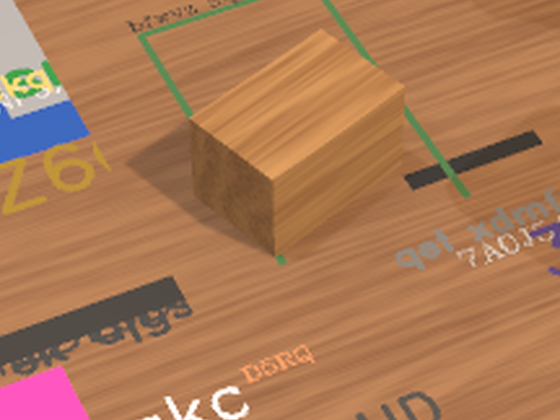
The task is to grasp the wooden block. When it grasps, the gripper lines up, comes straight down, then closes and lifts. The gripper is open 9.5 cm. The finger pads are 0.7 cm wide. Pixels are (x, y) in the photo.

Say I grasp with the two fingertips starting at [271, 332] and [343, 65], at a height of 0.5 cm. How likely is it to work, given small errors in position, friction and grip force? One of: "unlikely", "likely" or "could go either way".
could go either way
